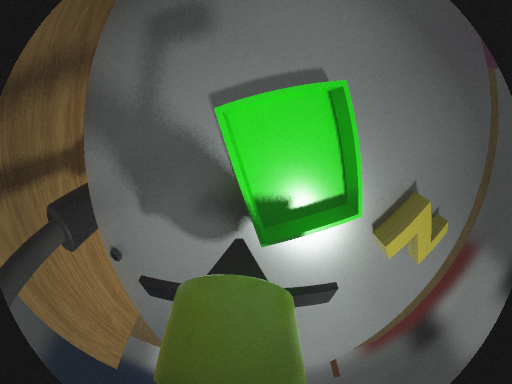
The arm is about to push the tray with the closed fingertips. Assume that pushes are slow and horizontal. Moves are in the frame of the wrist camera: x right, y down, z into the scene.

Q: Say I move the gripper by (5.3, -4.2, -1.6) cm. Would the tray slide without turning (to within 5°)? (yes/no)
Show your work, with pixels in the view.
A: The push goes from (239, 239) to (306, 191).
In the view, it goes mostly right.
The center of mass is at (298, 163).
The push's line passes below the center of mass.
Pushing right, below the center of mass, turns it counterclockwise.
Answer: no

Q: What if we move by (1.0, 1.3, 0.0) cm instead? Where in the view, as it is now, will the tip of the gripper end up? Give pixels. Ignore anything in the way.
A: (250, 254)

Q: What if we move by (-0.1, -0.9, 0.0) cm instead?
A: (238, 229)
